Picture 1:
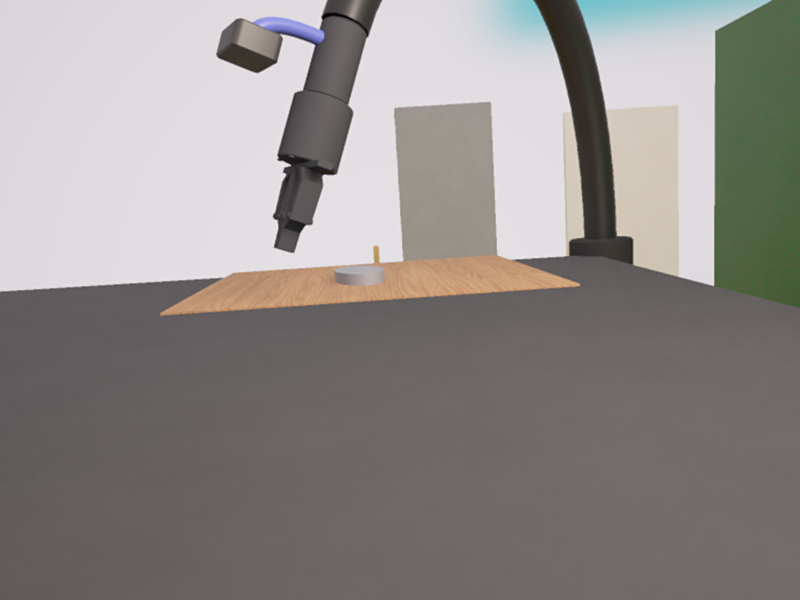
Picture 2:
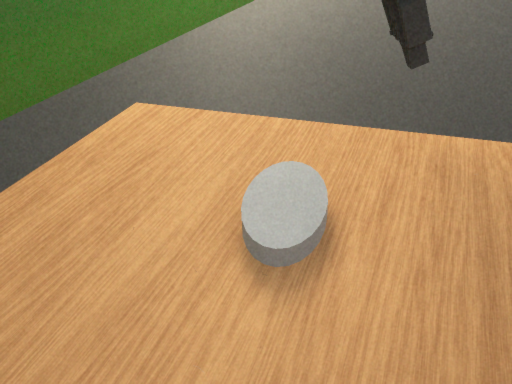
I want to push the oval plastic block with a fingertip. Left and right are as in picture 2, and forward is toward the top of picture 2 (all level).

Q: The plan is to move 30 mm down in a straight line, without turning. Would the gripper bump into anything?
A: No.
